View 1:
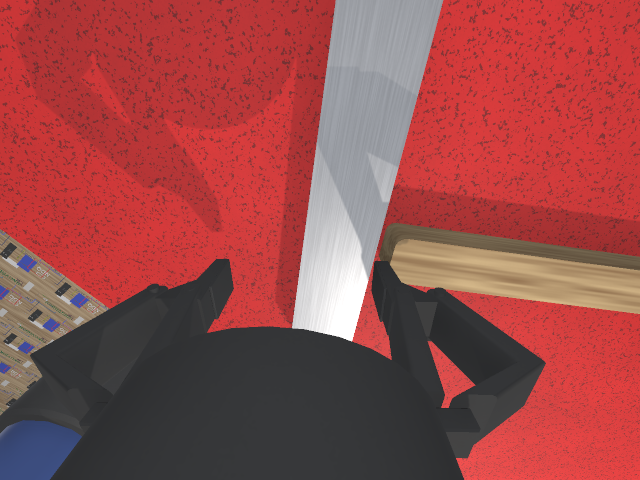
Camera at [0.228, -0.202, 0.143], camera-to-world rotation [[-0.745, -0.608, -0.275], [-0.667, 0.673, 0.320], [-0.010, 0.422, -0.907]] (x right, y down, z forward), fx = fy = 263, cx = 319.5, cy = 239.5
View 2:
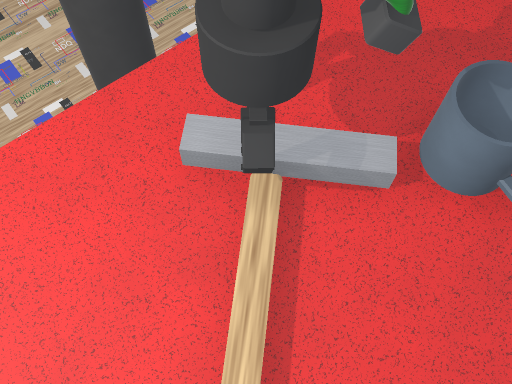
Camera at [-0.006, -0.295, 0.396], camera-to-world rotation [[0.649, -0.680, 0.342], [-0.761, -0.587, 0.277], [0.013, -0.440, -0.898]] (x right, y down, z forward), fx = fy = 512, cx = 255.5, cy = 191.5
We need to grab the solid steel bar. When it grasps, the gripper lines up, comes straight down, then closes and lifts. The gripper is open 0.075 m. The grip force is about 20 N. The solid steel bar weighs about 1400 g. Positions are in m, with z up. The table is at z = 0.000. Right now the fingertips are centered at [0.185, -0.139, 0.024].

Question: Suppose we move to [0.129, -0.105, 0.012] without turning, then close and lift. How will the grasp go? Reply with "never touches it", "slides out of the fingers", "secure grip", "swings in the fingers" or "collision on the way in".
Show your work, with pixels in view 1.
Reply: Open fingertips: [278, 342] and [390, 344]
Their height above the table: 0.012 m
Way in: clear.
The fingers overlap it by 0.015 m from their tips.
Width at the pads: 0.036 m
Once gripped, the pads press on it head-on.
Weight: about 1400 g
Center of mass: [341, 219], 0.088 m horizontally from the middle of where it's gripped
That's more twist than the pads can resist.
Answer: swings in the fingers

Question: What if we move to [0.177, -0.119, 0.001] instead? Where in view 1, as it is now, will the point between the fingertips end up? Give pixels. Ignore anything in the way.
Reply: [295, 281]

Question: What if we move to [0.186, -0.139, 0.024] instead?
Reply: [301, 274]

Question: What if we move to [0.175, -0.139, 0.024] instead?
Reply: [316, 285]
